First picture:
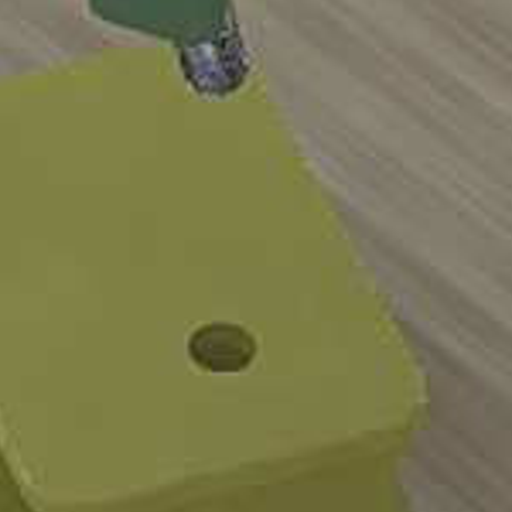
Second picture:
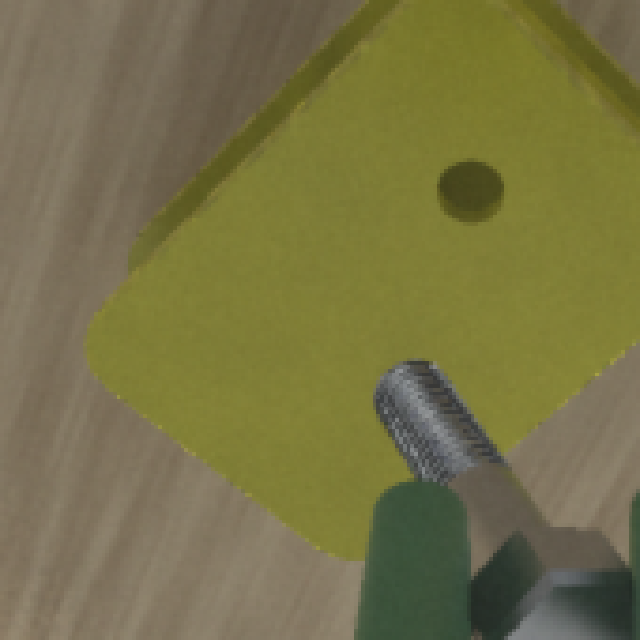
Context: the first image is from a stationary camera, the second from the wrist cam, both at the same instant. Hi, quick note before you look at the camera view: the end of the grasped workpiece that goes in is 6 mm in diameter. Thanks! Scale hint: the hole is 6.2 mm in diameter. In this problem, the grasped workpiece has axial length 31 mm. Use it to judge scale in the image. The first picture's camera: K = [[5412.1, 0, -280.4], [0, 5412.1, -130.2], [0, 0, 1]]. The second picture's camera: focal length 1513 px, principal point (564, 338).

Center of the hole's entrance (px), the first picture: (222, 347)
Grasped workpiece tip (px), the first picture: (215, 69)
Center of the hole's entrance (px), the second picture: (470, 192)
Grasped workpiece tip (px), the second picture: (410, 392)
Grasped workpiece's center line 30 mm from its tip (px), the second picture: (564, 631)
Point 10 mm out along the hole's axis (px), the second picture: (467, 237)
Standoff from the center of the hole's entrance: 31 mm
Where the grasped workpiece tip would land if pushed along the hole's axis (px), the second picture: (432, 224)
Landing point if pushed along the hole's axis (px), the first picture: (206, 310)

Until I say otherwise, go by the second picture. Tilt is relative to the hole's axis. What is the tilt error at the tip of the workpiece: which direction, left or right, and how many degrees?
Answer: Left, 21°

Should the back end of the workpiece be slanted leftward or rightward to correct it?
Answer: It should be slanted leftward.

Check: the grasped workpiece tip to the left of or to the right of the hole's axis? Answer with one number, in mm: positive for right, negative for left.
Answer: -3

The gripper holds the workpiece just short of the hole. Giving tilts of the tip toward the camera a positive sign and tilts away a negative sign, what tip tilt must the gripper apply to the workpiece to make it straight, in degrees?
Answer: +3°

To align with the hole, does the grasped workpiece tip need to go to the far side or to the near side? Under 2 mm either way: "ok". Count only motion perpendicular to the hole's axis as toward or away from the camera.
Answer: Near side

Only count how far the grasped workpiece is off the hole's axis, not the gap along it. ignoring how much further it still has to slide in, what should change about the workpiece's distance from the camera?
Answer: make it closer

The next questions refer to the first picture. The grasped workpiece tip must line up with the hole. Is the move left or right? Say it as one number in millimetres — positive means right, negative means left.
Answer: +2

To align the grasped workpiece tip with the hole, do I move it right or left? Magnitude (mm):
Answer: Right, 2 mm
